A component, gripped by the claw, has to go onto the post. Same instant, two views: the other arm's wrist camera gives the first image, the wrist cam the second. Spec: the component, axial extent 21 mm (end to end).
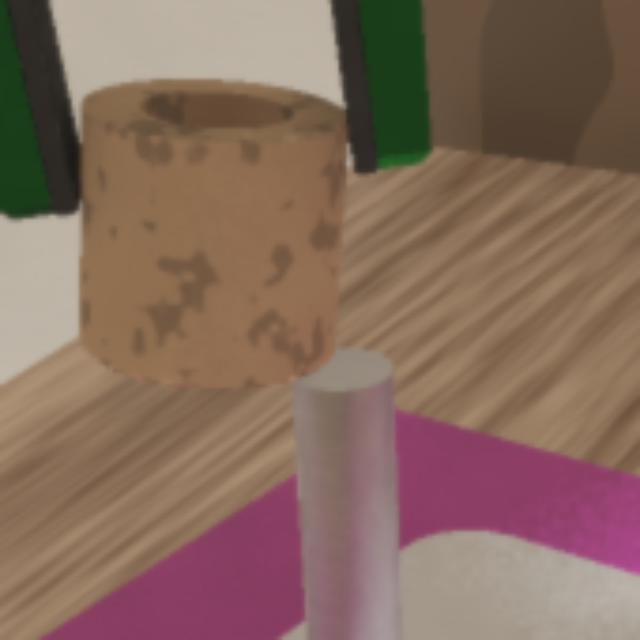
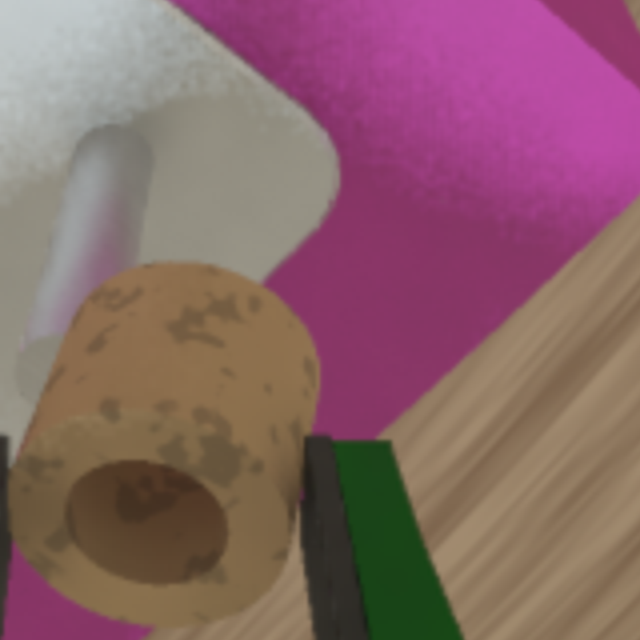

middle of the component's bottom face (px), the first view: (208, 343)
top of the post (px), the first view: (341, 369)
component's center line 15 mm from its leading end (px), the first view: (213, 179)
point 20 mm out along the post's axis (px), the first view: (331, 163)
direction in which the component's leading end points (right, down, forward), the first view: [-0.07, 0.90, 0.42]
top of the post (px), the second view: (65, 377)
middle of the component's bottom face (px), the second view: (191, 367)
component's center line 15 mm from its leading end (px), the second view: (160, 475)
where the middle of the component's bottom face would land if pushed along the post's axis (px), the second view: (195, 333)
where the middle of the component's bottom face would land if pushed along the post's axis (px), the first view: (213, 401)
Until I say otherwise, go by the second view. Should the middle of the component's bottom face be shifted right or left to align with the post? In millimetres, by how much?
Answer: 11.1 mm left
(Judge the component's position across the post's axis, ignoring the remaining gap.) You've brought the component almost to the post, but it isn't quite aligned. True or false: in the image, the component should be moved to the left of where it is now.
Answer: True
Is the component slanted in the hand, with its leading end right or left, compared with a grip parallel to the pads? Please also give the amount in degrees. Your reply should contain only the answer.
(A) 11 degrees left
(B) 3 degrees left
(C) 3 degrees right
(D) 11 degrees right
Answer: D
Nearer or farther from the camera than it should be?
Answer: nearer
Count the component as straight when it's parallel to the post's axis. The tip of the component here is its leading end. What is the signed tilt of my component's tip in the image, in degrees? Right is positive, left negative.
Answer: 6°
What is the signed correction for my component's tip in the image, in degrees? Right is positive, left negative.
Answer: -6°
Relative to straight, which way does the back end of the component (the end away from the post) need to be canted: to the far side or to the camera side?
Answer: Camera side
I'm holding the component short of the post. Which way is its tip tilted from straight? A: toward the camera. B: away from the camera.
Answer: A
